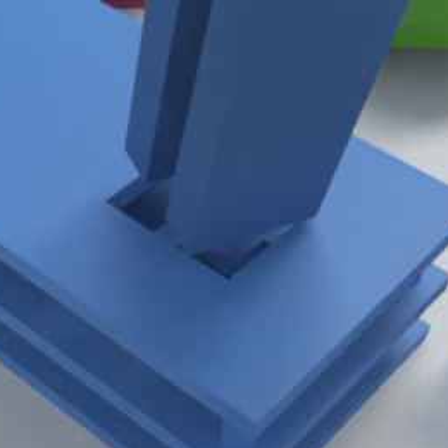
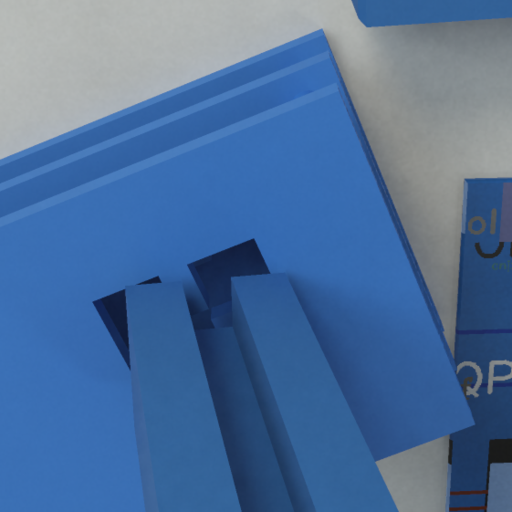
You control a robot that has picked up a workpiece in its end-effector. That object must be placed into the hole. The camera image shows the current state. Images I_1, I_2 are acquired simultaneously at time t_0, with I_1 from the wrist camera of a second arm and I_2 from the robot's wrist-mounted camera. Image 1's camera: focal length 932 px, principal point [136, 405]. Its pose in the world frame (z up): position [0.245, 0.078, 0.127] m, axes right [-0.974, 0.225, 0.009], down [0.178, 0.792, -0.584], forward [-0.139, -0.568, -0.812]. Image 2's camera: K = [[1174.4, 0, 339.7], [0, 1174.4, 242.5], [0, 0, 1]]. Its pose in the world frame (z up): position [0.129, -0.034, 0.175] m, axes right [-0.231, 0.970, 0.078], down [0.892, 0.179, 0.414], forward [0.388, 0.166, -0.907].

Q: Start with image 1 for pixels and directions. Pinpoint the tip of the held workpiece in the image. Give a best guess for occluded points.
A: [218, 187]
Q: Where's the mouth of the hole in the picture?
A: [216, 198]
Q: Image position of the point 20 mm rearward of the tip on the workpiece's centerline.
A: [248, 80]
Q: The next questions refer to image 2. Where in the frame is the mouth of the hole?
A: [208, 340]
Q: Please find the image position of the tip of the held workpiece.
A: [208, 347]
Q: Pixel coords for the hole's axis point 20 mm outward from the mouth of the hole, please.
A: [204, 420]
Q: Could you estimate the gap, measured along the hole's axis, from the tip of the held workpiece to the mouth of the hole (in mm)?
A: 2.1
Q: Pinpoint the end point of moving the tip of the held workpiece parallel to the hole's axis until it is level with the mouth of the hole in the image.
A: [208, 340]
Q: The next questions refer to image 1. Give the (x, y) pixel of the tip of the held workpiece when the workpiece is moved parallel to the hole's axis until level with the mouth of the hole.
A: [217, 198]
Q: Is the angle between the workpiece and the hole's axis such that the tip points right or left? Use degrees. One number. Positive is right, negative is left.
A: -7.0
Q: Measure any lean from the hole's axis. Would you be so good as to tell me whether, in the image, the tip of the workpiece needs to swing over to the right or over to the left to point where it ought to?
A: It needs to swing 7.0° over to the right.
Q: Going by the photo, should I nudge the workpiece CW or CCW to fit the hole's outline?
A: Nudge it 22.2° CCW.
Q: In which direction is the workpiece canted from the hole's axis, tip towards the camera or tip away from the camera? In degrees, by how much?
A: 5.6° away
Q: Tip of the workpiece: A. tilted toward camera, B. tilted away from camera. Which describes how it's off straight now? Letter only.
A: B
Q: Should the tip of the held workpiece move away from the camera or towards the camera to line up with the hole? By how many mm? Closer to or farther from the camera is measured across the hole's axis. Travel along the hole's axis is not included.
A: 0.1 mm towards
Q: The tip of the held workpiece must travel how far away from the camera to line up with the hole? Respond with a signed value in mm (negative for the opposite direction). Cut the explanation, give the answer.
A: -0.1
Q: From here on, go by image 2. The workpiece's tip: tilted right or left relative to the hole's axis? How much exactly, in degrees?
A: 8.2° left
